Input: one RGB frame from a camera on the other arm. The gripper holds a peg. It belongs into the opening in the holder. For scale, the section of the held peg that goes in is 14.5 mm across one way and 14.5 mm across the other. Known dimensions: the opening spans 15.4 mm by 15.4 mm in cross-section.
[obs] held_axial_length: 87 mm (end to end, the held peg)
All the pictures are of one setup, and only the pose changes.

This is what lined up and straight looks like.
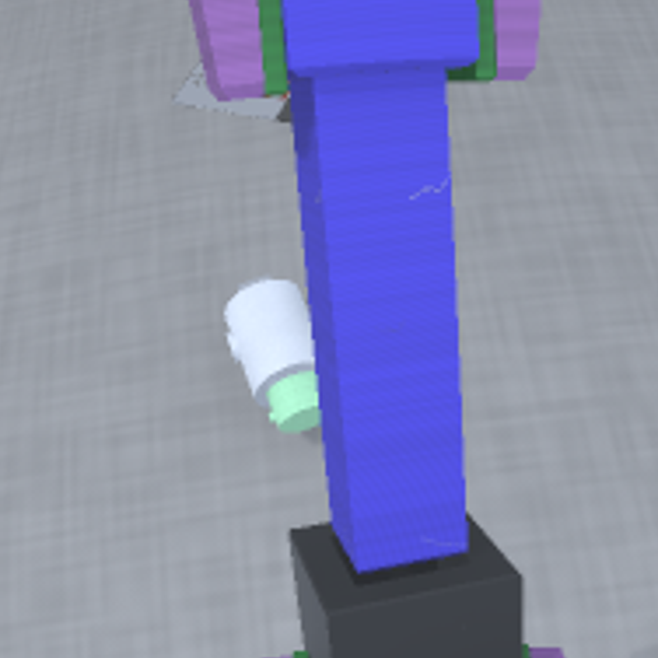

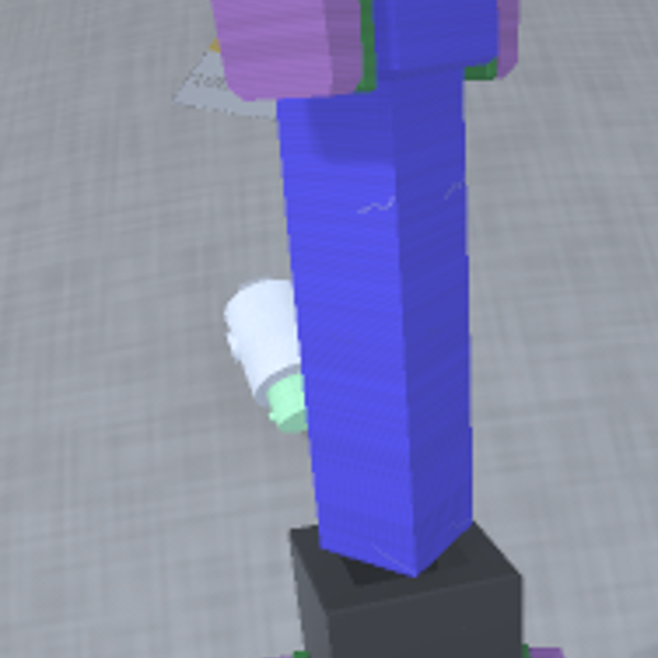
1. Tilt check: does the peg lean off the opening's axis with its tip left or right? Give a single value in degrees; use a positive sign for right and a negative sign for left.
-1
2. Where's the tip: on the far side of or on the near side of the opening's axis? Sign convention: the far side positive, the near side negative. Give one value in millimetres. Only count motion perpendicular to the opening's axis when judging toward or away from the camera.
0
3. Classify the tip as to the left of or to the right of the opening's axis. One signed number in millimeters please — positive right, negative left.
0

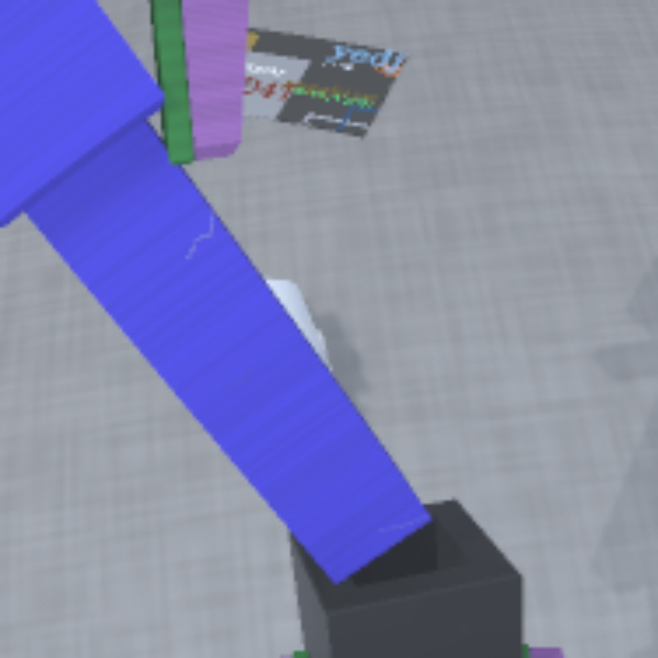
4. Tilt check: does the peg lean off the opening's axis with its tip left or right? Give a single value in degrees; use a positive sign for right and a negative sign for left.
26
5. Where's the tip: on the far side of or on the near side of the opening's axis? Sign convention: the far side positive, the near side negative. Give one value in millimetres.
-1
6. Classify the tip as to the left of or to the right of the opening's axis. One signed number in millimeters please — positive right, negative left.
-3
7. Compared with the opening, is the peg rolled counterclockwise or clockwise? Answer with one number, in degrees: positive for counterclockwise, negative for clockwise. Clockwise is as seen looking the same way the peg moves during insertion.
-1

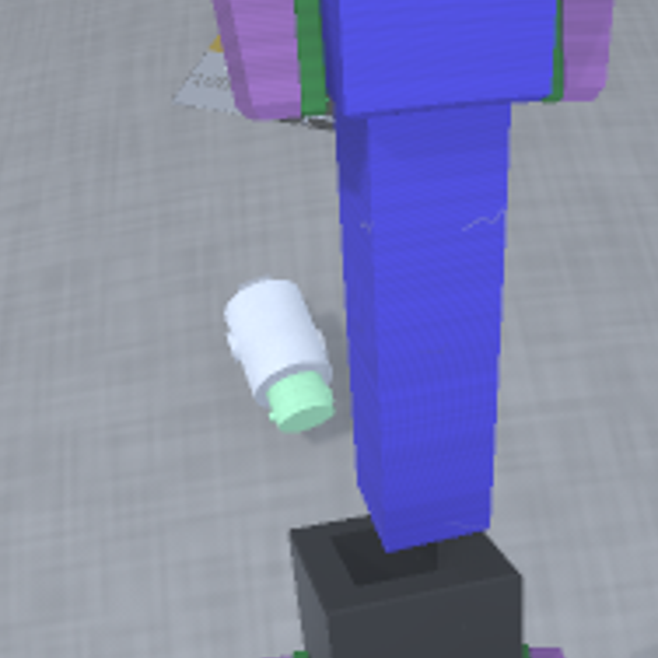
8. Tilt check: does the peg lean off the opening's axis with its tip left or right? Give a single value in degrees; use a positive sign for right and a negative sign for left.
-2
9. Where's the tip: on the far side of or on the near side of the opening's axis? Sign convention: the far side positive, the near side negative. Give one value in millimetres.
7
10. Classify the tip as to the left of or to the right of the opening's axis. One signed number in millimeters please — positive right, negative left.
4
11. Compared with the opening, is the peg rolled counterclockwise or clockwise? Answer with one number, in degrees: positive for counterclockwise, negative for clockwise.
0

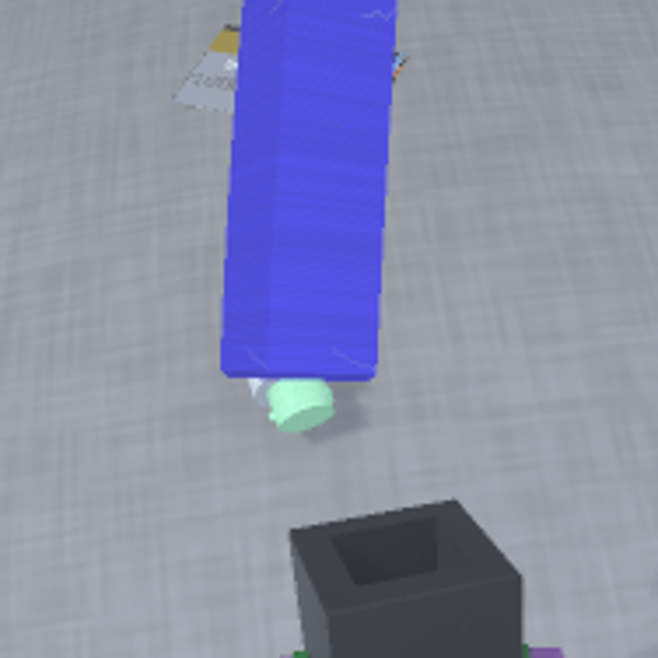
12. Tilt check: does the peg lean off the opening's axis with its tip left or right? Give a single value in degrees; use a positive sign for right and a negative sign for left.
-8
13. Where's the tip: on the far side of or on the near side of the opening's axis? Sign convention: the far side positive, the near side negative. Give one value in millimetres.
1
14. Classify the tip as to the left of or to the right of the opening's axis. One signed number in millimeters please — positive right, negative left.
-11
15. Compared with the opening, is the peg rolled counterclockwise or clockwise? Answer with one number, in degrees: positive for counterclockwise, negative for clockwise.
16

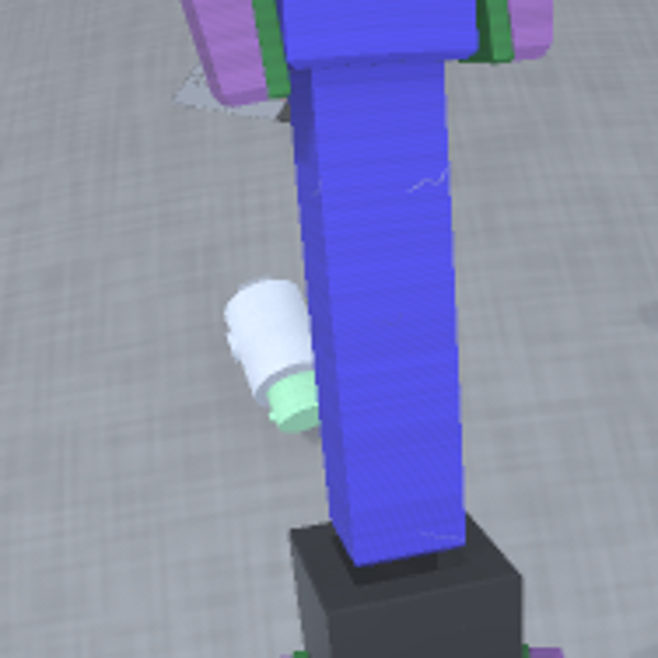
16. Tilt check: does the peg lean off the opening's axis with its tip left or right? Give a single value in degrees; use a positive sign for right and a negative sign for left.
0
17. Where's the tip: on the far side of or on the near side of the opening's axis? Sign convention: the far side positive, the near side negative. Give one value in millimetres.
0
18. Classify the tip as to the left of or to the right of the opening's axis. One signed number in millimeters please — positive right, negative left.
0
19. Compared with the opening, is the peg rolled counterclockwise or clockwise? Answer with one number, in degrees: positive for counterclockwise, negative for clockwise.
0

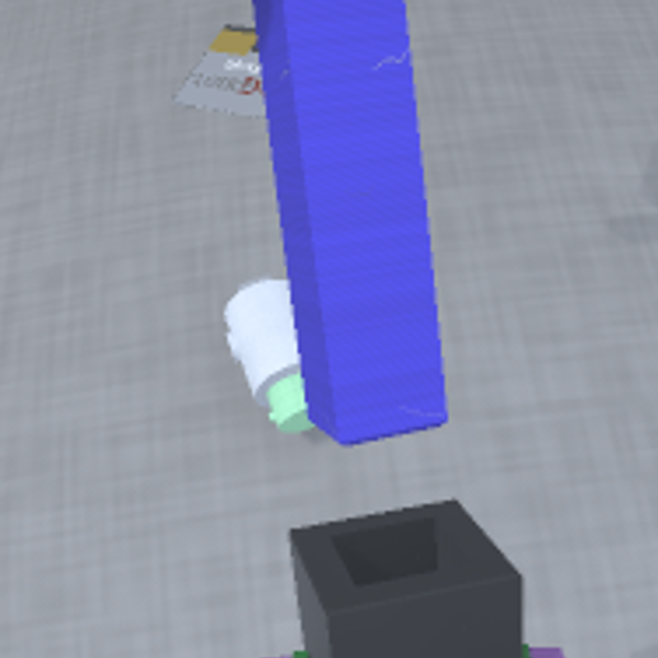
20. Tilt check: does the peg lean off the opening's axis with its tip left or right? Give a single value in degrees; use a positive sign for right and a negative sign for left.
2
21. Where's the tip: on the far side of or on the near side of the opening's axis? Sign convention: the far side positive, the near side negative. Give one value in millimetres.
6
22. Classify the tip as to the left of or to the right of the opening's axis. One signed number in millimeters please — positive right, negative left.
-2
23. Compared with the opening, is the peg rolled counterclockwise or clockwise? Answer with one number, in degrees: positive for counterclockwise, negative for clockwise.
5

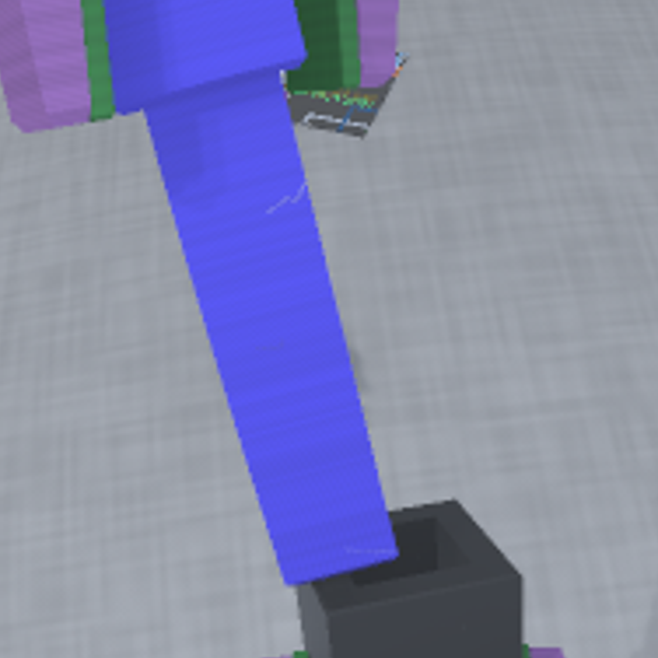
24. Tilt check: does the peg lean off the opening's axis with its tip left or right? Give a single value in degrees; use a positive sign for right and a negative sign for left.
8
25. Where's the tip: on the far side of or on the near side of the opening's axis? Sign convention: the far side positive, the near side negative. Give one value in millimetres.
-1
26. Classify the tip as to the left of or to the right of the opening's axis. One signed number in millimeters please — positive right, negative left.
-8
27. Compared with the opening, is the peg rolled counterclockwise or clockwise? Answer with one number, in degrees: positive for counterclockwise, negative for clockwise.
-8
